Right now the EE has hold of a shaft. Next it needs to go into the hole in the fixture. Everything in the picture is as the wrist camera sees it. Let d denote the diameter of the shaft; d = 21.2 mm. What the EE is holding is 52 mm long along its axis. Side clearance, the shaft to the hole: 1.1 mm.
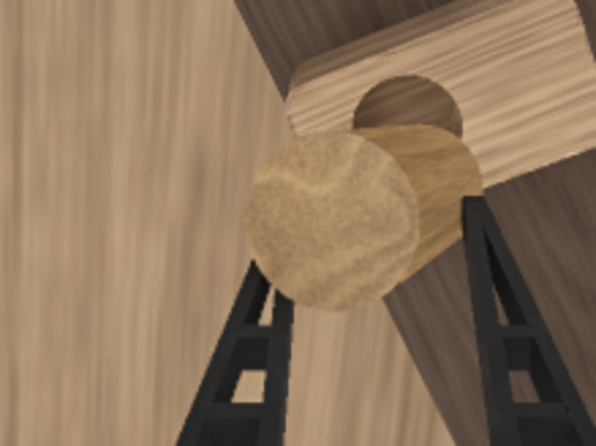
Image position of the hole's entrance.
[407, 129]
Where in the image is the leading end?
[419, 188]
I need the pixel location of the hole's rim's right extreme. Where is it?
[462, 120]
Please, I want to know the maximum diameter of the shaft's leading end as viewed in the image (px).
128 px
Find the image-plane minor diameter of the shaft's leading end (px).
124 px
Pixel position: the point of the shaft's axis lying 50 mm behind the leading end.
[336, 219]
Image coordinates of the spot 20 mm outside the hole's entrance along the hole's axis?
[411, 158]
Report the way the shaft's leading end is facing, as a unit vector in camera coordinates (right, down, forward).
[0.25, -0.09, 0.96]
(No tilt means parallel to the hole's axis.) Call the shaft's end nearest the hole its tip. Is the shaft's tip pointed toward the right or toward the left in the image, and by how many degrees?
Toward the right, 12°
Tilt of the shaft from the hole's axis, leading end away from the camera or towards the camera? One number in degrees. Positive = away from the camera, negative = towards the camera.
17
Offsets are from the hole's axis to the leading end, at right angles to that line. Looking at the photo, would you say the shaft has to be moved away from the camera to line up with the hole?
Yes
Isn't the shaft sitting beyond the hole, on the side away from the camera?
No
